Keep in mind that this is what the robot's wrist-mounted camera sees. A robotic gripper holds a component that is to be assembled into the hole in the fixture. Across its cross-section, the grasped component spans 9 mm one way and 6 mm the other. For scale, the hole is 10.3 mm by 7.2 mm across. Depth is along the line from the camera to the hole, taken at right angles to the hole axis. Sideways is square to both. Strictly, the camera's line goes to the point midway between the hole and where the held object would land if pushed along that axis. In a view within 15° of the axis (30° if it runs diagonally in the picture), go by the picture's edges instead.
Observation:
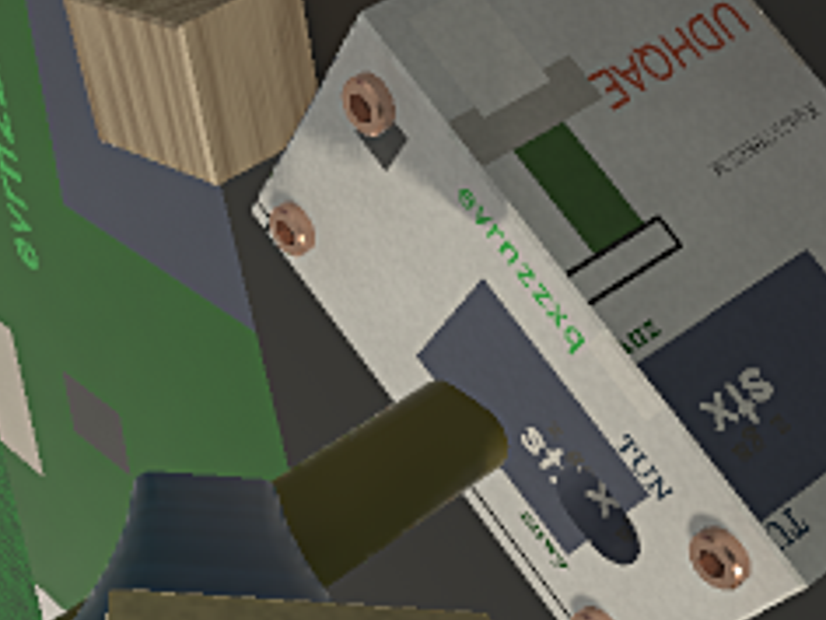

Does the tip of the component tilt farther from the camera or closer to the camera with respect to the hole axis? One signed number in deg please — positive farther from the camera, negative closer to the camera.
9

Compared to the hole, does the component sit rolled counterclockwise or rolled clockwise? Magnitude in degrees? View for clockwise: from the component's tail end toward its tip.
counterclockwise, 24°

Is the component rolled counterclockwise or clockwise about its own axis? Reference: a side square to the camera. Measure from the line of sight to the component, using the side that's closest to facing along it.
counterclockwise

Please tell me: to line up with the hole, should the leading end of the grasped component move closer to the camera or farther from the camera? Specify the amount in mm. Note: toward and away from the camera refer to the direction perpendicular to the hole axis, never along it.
farther, 14 mm

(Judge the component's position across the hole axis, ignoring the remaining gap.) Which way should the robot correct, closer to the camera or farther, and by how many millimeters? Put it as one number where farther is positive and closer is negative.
+14 mm

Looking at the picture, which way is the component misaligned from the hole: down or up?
Up

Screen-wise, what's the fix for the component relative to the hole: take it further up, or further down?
Take it further down on the screen.

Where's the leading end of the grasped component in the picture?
(462, 425)

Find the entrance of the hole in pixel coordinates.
(597, 515)

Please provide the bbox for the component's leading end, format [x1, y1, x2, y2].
[418, 380, 508, 470]

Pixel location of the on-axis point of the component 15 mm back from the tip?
(332, 511)

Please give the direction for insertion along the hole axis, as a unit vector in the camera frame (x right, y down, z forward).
[0.78, -0.48, 0.41]

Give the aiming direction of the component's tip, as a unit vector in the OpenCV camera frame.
[0.71, -0.44, 0.55]

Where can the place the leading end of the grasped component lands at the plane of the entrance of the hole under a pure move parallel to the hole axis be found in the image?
(593, 339)

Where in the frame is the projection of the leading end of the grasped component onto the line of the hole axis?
(477, 602)
